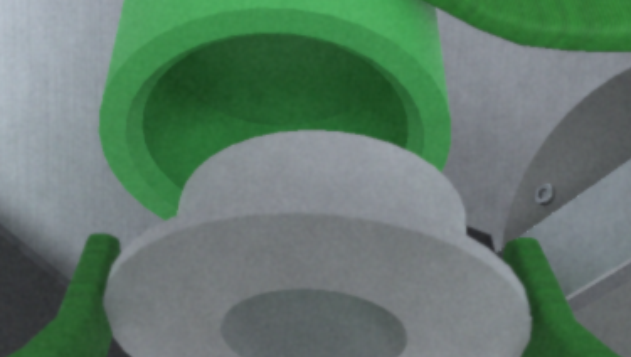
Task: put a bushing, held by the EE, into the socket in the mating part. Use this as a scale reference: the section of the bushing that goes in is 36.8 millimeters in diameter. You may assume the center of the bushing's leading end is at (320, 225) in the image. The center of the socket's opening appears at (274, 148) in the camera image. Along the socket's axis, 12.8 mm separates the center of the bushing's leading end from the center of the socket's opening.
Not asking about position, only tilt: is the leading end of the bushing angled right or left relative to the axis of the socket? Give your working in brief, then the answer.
Leading end at (320, 225)
10 mm back along its center line: (316, 292)
If it were straight, that would be at (320, 291)
The difference has a component of 4.5 px left
At about 8.16 px/mm, that's 4.5 / 8.16 = 0.6 mm
Its tail end leans asin(0.6 / 10) = 3° that way, so its leading end points right
Final answer: right
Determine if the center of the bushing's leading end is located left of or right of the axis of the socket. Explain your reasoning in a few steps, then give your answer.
Leading end at (320, 225), socket at (274, 148)
Gap along the axis ≈ 12.8 mm
Pushed straight in, it lands at (320, 152)
Its miss has a component of 45.8 px right
Scale that way ≈ 7.21 px/mm
Offset = 45.8 / 7.21 = 6.4 mm
Final answer: right
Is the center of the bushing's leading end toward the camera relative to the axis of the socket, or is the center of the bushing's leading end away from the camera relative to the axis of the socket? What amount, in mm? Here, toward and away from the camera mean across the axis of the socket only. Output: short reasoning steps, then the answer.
Leading end at (320, 225), socket at (274, 148)
Gap along the axis ≈ 12.8 mm
Pushed straight in, it lands at (320, 152)
Its miss has a component of 2.8 px away from the camera
Scale that way ≈ 4.85 px/mm
Offset = 2.8 / 4.85 = 0.6 mm
Final answer: away, 0.6 mm
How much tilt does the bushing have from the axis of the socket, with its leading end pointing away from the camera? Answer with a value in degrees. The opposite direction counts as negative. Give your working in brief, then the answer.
If it were straight, the bushing would be seen about 53° from end-on
It's seen about 55° from end-on
Its tail end leans 55 - 53 = 2° away from the camera, so its leading end points toward the camera
Final answer: -2
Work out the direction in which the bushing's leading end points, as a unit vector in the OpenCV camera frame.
[0.08, -0.81, 0.58]
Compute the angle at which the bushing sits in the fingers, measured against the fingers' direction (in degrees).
24 degrees
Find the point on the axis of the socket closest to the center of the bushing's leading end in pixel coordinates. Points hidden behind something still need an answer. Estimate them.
(271, 222)
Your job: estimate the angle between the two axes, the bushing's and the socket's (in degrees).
4 degrees
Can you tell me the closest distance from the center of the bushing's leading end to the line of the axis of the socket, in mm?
6.4 mm
